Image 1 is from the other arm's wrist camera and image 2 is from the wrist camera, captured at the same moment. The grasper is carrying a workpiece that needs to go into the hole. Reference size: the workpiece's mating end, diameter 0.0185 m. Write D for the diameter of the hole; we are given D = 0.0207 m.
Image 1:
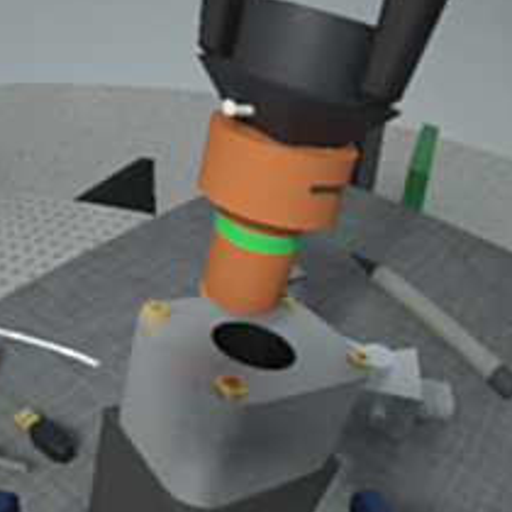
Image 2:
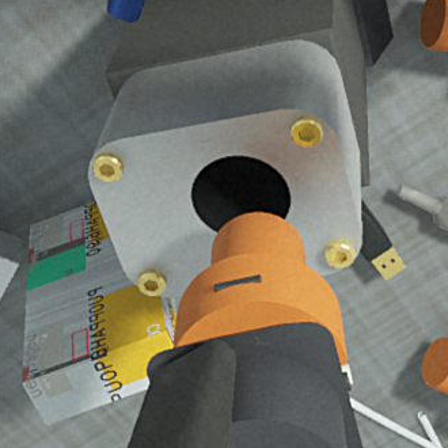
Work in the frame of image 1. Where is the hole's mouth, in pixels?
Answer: [254, 344]

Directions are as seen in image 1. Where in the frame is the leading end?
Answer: [241, 292]

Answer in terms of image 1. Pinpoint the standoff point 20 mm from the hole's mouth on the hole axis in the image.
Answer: [279, 267]

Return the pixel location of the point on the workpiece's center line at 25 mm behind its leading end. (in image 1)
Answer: [268, 192]

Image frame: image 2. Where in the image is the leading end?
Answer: [257, 251]

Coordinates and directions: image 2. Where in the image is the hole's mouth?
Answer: [240, 198]

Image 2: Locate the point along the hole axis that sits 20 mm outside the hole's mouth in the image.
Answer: [231, 258]

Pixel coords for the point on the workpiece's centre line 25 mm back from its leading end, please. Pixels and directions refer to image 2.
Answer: [258, 326]

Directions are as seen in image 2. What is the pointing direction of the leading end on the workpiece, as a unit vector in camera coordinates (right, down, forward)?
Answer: [0.02, -0.41, 0.91]

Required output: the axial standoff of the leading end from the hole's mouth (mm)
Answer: 10.6

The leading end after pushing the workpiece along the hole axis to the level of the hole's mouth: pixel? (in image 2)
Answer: [261, 220]

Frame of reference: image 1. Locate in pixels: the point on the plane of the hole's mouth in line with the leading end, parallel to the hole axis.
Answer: [229, 331]

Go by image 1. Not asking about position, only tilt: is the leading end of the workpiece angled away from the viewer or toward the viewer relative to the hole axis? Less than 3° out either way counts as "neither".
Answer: Away

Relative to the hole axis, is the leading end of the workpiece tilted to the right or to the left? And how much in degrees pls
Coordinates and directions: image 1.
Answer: 1° right

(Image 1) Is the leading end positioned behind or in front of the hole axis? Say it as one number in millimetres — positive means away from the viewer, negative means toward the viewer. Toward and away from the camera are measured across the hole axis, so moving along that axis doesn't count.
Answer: +2.1

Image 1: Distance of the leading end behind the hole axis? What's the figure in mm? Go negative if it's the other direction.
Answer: +2.1

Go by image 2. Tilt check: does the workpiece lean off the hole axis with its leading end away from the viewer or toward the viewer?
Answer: Away
